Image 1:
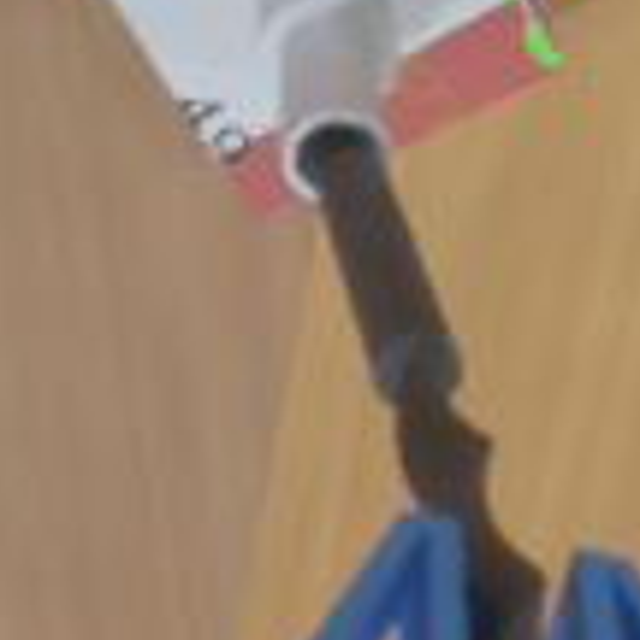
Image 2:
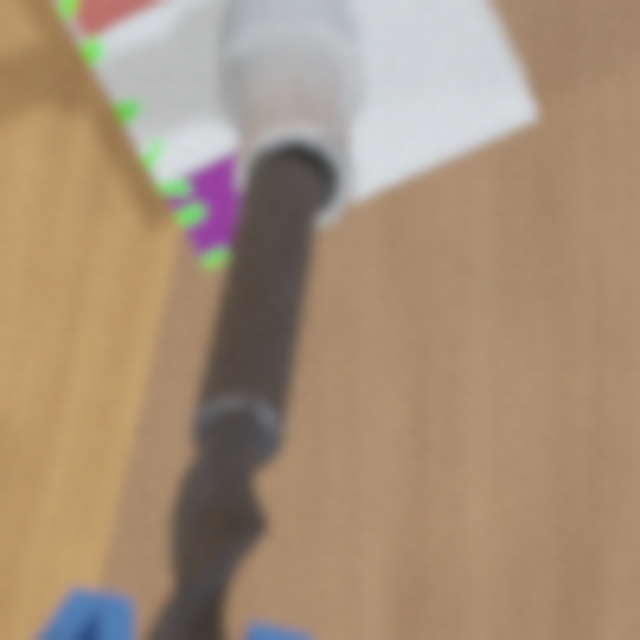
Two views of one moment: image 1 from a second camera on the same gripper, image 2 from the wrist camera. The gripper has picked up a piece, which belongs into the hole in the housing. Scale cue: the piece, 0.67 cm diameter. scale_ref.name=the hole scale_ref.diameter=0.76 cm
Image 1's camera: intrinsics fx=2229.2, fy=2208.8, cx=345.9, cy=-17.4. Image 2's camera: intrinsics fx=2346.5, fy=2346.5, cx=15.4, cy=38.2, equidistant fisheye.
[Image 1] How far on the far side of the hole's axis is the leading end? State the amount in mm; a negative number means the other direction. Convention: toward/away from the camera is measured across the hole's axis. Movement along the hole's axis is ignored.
1

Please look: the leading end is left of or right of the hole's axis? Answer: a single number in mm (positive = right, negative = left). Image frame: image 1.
1

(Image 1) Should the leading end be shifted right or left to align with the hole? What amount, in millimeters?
Left, 1 mm

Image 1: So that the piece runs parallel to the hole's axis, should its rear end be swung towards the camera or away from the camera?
Away

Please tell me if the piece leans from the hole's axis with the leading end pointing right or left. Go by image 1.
Left

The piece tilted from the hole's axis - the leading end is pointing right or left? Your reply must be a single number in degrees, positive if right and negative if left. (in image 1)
-6
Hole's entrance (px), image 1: [335, 158]
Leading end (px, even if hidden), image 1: [350, 179]
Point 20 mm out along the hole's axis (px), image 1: [343, 268]
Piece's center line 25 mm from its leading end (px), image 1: [393, 301]
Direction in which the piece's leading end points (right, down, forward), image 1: [-0.13, -0.30, 0.94]
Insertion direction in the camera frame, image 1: [-0.04, -0.38, 0.93]
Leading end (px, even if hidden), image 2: [282, 188]
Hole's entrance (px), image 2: [296, 182]
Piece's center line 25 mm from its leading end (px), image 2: [253, 345]
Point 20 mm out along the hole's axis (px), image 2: [301, 286]
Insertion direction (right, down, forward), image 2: [0.09, -0.35, 0.93]
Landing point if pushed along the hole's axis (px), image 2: [282, 174]
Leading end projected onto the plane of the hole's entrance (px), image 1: [349, 164]
